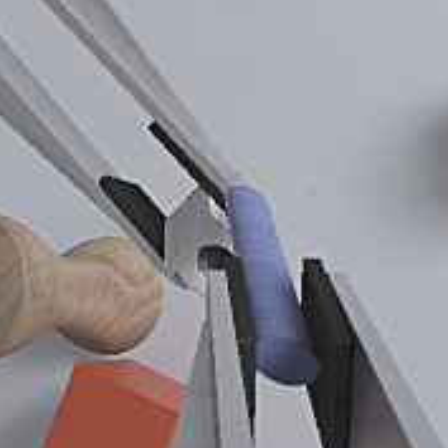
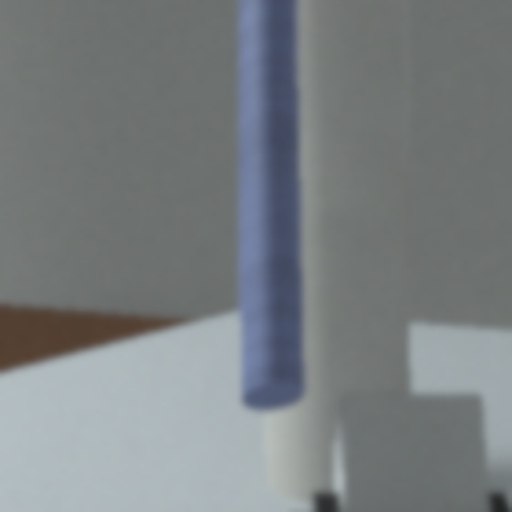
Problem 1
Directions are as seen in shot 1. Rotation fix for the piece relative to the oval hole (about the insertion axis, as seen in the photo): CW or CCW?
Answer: CW

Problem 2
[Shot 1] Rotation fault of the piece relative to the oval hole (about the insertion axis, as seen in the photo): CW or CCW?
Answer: CCW

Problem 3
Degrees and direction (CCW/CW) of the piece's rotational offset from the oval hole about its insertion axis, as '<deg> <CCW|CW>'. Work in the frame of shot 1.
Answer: 16.9 CCW

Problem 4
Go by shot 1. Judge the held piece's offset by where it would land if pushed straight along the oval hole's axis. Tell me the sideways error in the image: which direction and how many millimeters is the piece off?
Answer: Right, 7.1 mm

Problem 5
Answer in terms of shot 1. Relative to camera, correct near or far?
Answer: Far

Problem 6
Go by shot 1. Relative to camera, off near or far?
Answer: Near

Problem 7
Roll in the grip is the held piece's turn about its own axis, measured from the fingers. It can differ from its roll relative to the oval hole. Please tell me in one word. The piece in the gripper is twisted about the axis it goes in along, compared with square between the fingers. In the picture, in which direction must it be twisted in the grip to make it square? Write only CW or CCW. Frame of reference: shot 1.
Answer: CCW

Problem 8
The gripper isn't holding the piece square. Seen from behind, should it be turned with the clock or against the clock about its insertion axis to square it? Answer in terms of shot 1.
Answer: It should be turned against the clock.

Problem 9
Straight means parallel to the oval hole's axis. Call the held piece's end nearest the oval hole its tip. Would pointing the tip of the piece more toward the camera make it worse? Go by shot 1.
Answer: No
